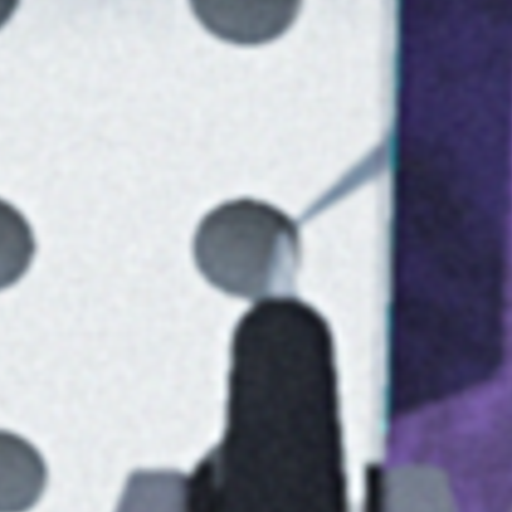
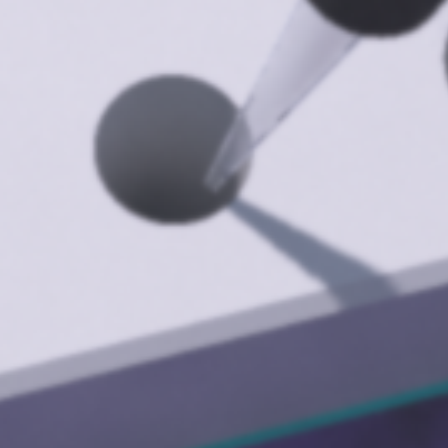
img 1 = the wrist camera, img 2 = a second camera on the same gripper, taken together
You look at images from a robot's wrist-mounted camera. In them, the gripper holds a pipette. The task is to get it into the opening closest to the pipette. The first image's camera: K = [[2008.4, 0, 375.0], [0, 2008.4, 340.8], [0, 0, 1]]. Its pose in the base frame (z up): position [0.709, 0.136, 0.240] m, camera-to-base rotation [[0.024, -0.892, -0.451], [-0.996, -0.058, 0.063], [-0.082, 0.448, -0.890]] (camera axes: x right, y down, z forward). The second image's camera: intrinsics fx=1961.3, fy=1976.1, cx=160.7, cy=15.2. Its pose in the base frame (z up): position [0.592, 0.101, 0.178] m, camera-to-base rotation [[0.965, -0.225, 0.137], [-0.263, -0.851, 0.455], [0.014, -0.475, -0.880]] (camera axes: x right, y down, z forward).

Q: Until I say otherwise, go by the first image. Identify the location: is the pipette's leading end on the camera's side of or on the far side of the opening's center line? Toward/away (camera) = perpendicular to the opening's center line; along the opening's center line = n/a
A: Camera's side
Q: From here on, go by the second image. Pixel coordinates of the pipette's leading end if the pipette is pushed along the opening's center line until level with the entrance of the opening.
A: [211, 187]
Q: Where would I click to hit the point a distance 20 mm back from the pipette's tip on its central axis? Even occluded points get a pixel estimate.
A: [276, 93]
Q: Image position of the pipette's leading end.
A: [212, 182]
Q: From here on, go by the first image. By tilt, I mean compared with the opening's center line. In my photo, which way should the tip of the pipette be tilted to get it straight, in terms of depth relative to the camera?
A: Toward the camera
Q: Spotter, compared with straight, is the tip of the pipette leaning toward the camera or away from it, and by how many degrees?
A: Away from the camera, 10°
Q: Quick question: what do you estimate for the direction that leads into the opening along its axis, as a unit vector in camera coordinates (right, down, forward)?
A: [0.00, -0.45, 0.89]
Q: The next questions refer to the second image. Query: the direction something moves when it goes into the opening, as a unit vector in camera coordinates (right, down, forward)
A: [-0.04, 0.41, 0.91]
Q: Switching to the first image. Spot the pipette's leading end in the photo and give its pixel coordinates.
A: [282, 237]
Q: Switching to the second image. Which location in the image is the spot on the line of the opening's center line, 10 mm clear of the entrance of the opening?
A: [178, 104]
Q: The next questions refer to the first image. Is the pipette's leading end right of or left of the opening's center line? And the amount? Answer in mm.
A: 3.8 mm right
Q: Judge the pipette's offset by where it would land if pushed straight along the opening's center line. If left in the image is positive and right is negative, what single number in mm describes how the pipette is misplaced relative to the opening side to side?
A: -3.8 mm
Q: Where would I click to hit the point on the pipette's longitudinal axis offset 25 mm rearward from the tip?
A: [282, 296]
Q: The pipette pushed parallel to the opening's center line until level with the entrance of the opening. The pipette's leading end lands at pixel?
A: [282, 233]
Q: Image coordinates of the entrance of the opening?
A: [247, 249]
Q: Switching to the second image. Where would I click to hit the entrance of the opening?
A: [173, 148]
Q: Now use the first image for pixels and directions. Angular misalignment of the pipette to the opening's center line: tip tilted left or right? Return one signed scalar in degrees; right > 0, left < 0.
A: -1
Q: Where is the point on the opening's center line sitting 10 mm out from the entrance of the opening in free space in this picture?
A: [242, 286]
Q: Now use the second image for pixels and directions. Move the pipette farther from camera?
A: Yes
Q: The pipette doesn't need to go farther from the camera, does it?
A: Yes, it does.
